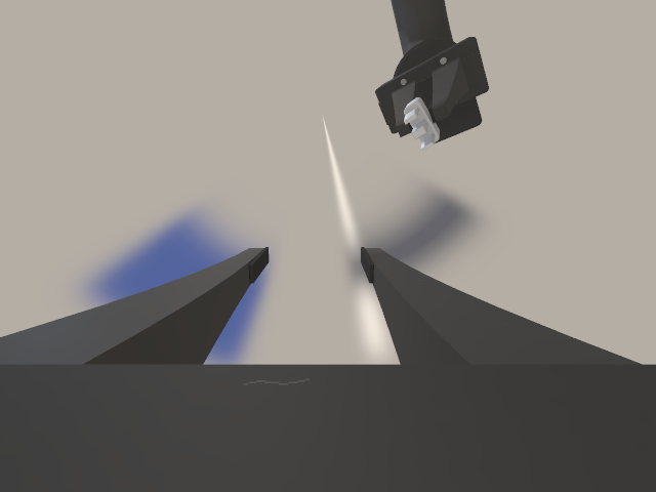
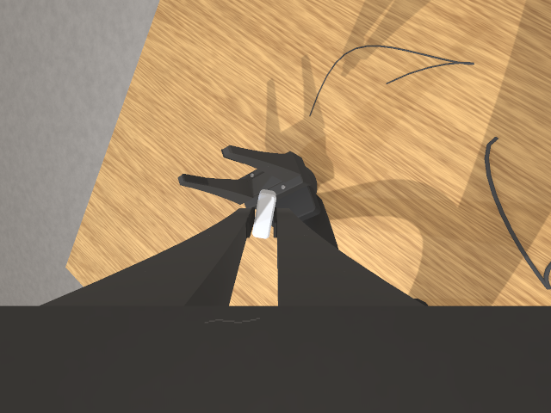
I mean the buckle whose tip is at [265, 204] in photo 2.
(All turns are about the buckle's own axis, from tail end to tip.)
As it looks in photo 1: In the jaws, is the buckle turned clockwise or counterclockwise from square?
counterclockwise
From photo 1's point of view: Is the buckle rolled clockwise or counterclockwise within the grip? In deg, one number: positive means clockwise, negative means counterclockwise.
-10.4
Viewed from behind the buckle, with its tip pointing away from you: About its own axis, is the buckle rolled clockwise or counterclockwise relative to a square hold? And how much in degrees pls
10.4° clockwise
